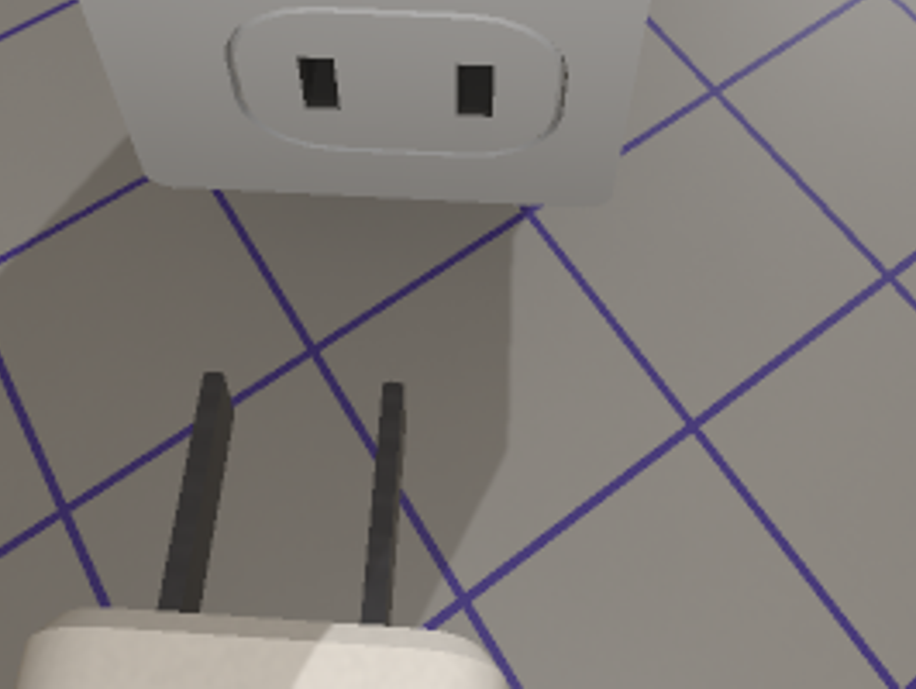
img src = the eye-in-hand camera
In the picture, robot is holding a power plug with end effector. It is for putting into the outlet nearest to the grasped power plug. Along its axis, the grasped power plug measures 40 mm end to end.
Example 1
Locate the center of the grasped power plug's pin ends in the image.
(307, 394)
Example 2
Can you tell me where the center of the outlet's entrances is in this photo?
(396, 87)
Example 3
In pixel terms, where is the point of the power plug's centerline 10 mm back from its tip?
(287, 542)
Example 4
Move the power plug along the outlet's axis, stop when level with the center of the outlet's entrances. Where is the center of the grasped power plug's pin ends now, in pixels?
(341, 113)
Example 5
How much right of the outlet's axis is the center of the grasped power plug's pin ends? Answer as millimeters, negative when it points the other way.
-4
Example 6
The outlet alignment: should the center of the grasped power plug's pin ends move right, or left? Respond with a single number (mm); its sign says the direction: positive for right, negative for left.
4
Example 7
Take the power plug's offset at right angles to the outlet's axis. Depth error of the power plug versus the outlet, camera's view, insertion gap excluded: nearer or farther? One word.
farther
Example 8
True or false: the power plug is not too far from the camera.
False
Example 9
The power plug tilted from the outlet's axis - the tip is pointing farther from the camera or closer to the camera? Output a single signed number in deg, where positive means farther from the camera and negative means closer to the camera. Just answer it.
5
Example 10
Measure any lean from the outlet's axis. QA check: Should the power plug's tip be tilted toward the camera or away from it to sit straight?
The tip should be tilted 5° toward the camera.
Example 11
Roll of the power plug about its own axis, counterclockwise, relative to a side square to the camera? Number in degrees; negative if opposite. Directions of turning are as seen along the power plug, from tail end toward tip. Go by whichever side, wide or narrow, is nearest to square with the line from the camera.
8
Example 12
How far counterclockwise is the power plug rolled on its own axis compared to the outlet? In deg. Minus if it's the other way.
0
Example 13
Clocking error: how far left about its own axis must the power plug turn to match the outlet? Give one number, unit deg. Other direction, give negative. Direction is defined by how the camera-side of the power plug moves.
0
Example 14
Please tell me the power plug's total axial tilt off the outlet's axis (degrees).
5
